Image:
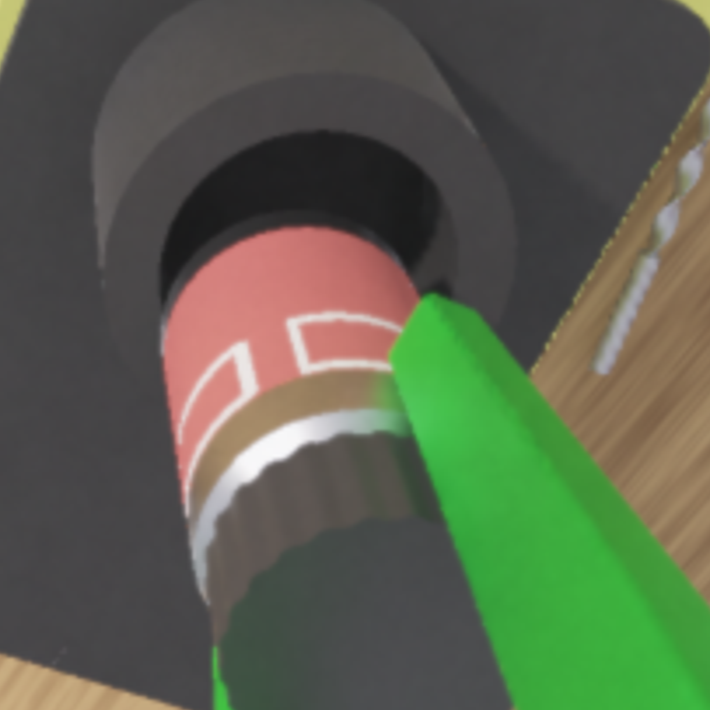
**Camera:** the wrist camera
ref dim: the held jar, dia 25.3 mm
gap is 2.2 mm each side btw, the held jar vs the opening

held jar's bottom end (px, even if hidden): [286, 319]
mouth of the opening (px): [308, 273]
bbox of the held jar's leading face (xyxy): [180, 221, 391, 411]
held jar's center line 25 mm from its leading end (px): [322, 445]
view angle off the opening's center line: 26°
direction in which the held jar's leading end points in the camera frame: [0.00, -0.53, 0.85]
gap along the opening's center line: 0.2 mm
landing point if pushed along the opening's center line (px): [285, 318]
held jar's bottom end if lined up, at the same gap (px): [308, 274]
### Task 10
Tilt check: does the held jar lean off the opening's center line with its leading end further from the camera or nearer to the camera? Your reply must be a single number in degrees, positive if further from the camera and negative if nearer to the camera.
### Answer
0
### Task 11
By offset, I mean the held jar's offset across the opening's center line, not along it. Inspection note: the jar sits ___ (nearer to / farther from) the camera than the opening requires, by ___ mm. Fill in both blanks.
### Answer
Farther from, 4.1 mm
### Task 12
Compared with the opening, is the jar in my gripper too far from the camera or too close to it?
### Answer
It's too far from the camera.
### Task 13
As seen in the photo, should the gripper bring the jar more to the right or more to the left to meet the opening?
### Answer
It should bring it more to the right.
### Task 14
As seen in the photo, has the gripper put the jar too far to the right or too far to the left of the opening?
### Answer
It has put it too far to the left.
